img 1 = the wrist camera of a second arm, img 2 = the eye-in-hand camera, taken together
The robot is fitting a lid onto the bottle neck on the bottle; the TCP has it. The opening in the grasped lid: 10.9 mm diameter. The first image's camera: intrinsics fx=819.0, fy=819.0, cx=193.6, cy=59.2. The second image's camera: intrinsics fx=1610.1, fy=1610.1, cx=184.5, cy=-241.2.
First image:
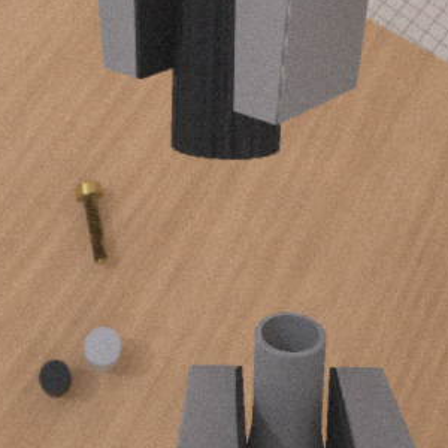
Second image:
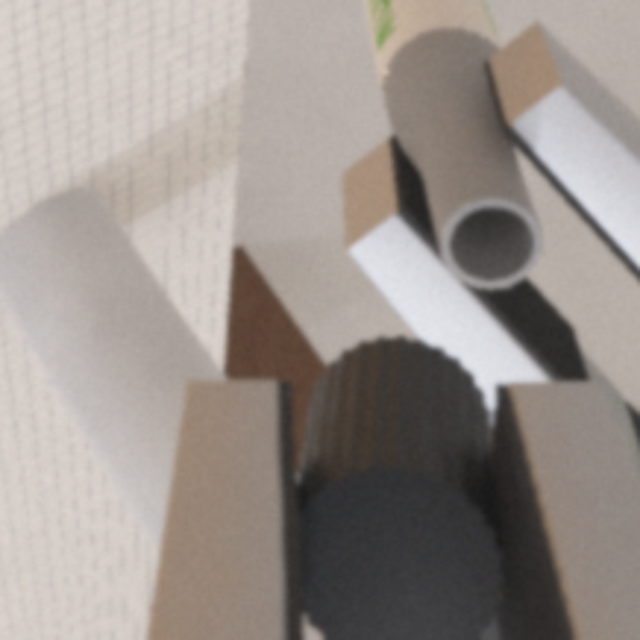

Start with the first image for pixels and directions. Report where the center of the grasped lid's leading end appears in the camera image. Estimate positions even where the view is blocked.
[225, 146]
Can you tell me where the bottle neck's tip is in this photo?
[290, 333]
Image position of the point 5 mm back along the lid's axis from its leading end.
[226, 112]
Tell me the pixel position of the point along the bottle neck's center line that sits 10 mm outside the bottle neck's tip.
[292, 272]
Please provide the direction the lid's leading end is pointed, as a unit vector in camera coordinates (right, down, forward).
[-0.02, 0.99, 0.12]
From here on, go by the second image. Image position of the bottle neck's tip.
[491, 244]
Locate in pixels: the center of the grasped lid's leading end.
[399, 423]
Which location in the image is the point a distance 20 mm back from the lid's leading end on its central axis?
[394, 559]
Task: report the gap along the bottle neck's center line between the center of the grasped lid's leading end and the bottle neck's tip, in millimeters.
26.1 mm
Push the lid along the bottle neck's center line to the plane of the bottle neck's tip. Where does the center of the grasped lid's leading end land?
[374, 254]
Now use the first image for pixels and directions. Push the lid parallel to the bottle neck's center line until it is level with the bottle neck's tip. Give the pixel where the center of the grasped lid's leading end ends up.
[223, 303]
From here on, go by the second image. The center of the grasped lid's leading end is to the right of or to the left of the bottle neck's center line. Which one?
left
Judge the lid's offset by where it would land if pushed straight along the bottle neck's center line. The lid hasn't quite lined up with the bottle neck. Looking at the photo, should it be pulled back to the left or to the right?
It should be pulled back to the right.
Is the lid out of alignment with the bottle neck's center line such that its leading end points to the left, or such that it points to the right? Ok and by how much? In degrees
right, 5 degrees
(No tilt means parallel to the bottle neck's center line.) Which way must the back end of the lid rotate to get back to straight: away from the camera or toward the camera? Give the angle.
Away from the camera, 11°
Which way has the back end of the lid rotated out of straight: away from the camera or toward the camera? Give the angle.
Toward the camera, 11°
